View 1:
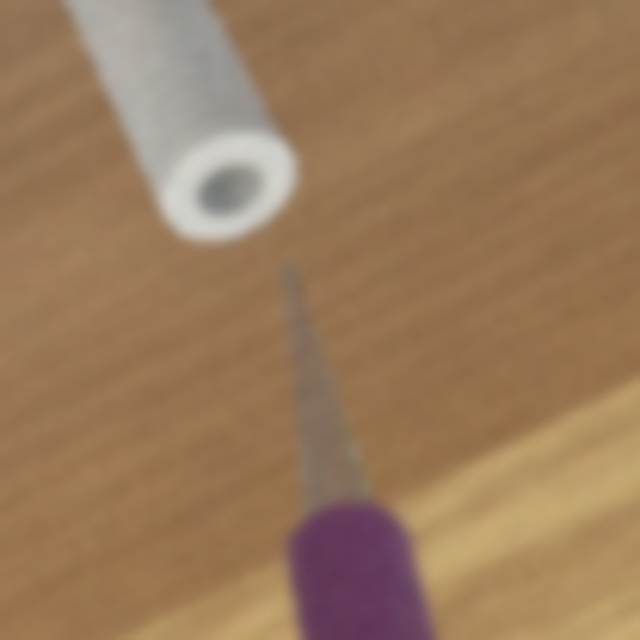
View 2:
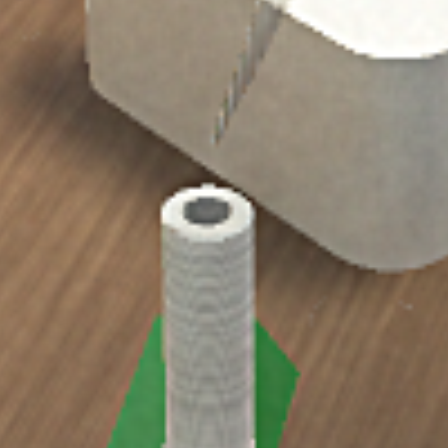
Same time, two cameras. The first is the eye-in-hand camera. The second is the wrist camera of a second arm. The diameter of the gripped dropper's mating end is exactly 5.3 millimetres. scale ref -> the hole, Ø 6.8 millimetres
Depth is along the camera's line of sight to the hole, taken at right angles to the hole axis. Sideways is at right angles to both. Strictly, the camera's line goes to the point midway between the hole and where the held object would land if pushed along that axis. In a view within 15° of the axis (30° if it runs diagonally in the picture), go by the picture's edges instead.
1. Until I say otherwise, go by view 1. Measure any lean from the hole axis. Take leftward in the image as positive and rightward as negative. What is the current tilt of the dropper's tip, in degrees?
-8°
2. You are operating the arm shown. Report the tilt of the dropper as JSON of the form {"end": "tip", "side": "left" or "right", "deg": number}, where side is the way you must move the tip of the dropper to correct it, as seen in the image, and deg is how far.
{"end": "tip", "side": "left", "deg": 8}
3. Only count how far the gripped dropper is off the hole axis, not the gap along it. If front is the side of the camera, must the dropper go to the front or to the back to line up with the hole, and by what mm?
To the back, 1.7 mm.
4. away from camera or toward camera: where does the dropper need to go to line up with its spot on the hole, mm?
away from camera, 1.7 mm
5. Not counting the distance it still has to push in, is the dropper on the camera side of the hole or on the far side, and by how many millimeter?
On the camera side, 1.7 mm.
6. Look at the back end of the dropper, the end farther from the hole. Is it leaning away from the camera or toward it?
Toward it
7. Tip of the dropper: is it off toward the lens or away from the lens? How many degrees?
Away from the lens, 19°
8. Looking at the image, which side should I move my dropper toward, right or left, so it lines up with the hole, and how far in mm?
Left, 1.6 mm
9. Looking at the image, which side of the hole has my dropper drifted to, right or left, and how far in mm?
Right, 1.6 mm
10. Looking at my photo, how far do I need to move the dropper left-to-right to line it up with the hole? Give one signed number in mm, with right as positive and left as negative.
-1.6 mm
